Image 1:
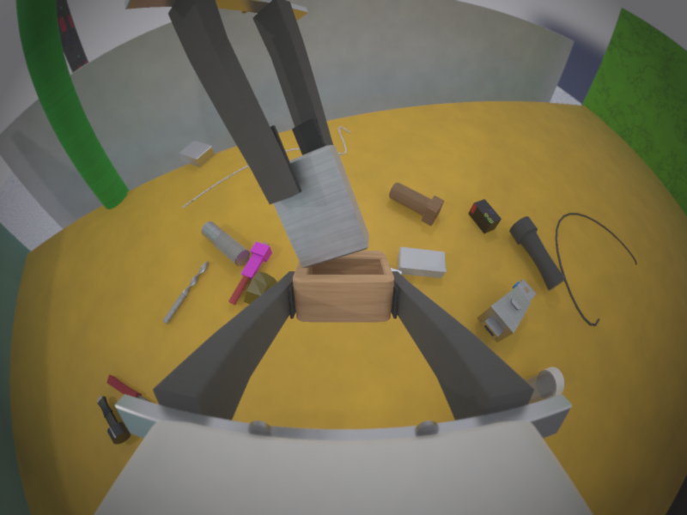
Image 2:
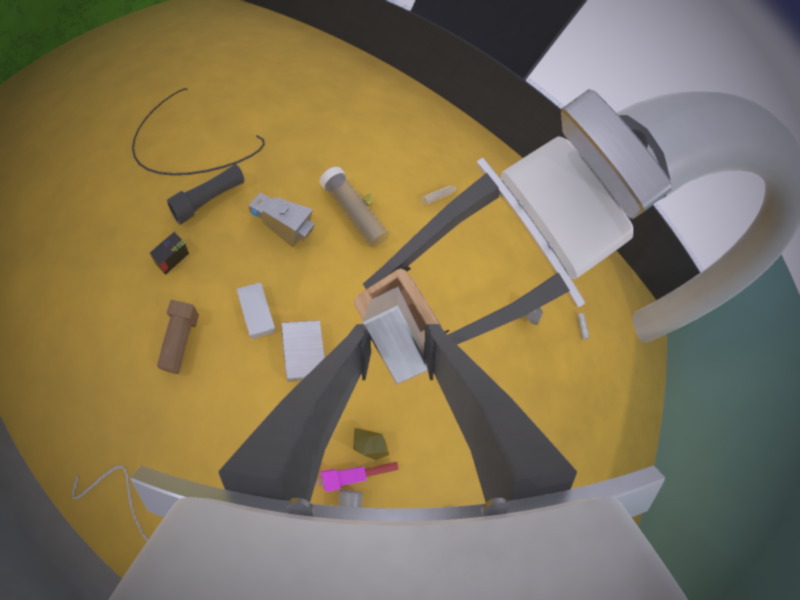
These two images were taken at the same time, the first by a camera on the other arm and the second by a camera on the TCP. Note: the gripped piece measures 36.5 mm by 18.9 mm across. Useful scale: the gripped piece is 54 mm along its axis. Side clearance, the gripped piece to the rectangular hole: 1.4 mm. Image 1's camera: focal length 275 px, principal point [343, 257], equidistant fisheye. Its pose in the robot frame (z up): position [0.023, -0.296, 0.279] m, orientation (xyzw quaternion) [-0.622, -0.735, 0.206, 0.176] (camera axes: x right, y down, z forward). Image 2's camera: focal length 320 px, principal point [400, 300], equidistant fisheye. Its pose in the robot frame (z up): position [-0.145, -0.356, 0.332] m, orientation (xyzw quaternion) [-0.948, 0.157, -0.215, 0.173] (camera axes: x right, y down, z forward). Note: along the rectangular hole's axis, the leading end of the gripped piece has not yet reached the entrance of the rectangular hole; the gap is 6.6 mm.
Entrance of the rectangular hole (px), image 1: [346, 265]
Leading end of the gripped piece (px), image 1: [337, 252]
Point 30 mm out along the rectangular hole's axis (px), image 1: [346, 211]
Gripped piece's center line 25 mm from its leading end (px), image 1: [319, 210]
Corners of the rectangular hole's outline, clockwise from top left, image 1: [311, 258], [379, 258], [384, 274], [307, 274]
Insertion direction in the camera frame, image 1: [0.00, 0.93, 0.37]
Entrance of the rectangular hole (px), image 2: [398, 310]
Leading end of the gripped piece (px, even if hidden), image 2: [397, 318]
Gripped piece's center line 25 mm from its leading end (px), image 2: [397, 329]
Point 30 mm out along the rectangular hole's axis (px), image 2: [388, 307]
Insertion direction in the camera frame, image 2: [0.18, 0.10, 0.98]
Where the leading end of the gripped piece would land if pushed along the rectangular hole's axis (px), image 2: [399, 318]
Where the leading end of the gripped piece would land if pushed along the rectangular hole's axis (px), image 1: [337, 263]
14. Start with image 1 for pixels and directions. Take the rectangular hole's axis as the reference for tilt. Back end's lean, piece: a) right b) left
b
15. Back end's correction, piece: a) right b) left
a
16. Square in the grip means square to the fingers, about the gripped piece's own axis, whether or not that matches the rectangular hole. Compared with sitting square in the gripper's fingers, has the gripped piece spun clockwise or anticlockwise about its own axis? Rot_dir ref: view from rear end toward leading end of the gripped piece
Anticlockwise
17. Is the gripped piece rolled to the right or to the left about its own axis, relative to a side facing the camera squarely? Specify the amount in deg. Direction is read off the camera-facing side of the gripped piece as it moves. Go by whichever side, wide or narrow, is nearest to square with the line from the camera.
16° left
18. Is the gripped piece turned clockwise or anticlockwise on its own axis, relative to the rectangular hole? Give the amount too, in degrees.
7° clockwise
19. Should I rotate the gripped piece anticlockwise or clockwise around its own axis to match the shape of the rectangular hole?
Anticlockwise
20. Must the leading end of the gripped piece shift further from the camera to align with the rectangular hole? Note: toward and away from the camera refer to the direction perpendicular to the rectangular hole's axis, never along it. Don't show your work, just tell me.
No
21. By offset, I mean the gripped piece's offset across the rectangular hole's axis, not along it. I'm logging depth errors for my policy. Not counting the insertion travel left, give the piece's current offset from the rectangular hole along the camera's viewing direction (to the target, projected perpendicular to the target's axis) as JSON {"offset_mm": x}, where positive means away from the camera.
{"offset_mm": 2.4}
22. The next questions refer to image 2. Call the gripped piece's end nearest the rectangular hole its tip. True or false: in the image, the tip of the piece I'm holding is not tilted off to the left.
False
